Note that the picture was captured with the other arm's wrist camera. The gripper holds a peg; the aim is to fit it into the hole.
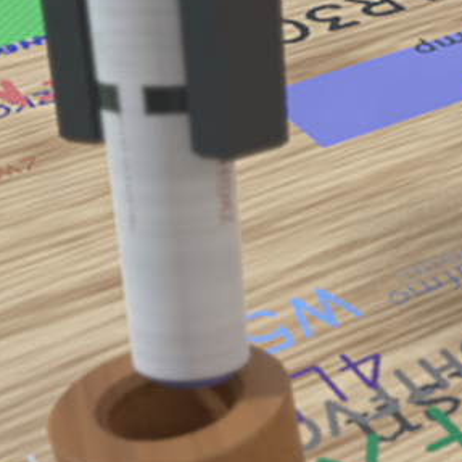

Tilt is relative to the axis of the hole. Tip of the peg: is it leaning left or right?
Left.
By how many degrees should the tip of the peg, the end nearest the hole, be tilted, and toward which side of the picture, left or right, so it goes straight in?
7° to the right
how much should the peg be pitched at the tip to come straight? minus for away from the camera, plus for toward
-7°
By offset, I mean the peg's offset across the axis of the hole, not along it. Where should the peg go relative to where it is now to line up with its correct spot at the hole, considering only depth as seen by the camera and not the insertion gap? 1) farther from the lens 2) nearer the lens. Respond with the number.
2
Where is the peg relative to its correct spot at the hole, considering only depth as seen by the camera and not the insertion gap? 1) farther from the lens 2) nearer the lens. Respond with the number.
1
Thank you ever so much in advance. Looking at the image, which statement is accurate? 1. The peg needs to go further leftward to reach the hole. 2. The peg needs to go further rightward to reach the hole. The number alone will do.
1
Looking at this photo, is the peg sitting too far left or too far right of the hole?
It's sitting too far right.
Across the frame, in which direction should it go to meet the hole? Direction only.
left
